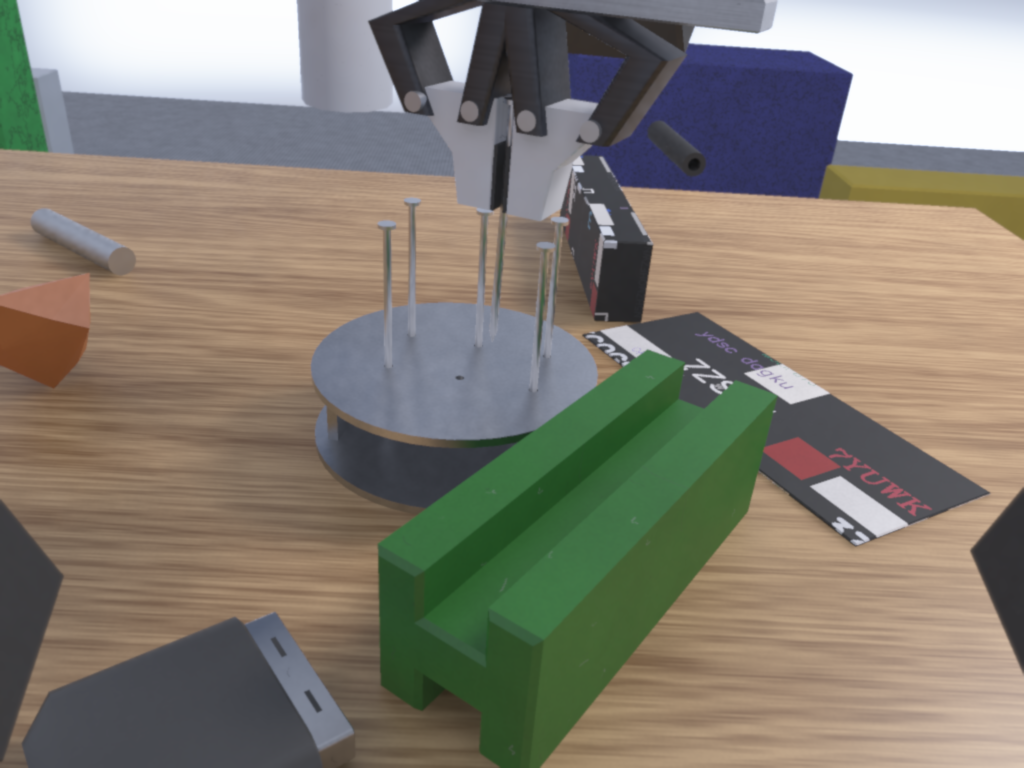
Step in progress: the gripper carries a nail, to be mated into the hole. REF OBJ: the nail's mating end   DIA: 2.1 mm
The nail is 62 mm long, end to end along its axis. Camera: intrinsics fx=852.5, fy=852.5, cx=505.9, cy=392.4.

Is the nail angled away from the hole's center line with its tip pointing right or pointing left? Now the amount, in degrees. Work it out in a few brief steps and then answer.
Tip at [492, 341]
50 mm back along its center line: [509, 152]
If it were straight, that would be at [503, 152]
The difference has a component of 6.1 px right
At about 4.23 px/mm, that's 6.1 / 4.23 = 1.4 mm
Its upper end leans asin(1.4 / 50) = 2° that way, so its tip points left
=> left, 2 deg

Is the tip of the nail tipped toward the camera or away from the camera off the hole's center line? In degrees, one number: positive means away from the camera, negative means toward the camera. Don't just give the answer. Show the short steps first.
If it were straight, the nail would be seen about 63° from end-on
It's seen about 64° from end-on
Its upper end leans 64 - 63 = 1° away from the camera, so its tip points toward the camera
=> -1
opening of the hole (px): [459, 377]
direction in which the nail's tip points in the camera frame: [-0.09, 0.87, 0.49]
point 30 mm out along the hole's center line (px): [463, 275]
